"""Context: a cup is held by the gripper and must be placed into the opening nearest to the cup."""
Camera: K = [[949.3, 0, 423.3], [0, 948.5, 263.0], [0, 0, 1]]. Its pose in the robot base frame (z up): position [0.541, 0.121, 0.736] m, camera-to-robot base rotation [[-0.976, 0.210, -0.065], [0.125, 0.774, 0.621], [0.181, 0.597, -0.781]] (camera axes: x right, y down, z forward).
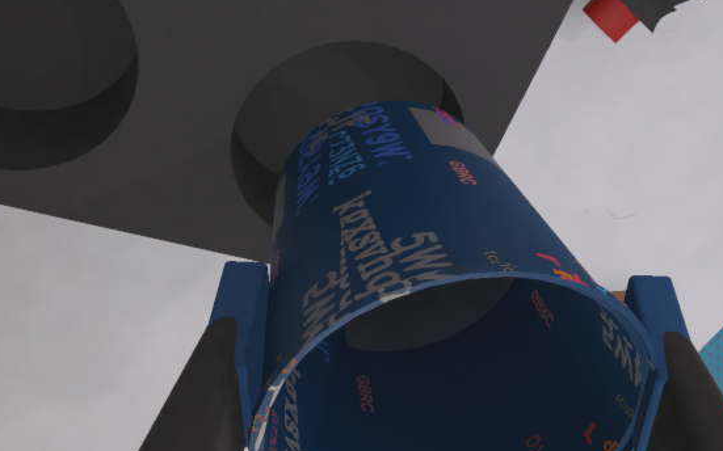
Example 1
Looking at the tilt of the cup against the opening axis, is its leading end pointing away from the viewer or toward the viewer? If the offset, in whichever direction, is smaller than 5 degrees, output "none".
none
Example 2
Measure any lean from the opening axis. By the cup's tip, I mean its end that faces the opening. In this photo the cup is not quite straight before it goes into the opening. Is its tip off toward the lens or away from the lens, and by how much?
Toward the lens, 2°
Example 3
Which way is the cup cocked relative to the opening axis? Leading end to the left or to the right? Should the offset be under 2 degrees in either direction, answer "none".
none
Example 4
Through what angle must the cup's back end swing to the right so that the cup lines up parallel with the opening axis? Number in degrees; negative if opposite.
-1
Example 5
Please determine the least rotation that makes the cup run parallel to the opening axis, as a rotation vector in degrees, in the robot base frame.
[2, 1, 0]
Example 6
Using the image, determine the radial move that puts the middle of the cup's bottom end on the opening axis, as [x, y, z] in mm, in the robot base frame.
[5.2, -2.1, 0.0]
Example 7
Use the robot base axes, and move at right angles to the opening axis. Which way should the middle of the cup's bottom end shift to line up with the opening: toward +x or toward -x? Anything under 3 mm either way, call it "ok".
+x
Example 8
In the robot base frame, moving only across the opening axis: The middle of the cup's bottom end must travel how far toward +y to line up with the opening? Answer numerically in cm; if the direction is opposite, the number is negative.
-0.21
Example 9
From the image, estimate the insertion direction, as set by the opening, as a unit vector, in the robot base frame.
[0.00, 0.00, -1.00]
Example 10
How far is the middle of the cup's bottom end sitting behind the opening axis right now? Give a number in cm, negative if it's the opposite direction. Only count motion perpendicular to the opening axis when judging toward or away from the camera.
0.23
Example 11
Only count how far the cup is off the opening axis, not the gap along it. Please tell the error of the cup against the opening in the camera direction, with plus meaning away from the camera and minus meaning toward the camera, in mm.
+2.3 mm
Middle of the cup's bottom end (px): [385, 197]
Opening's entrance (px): [350, 151]
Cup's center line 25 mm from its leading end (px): [407, 266]
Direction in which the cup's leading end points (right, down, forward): [-0.21, -0.61, 0.76]
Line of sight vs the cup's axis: 36 degrees
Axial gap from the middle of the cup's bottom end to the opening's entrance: 1.85 cm
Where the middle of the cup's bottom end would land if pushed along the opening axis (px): [373, 154]
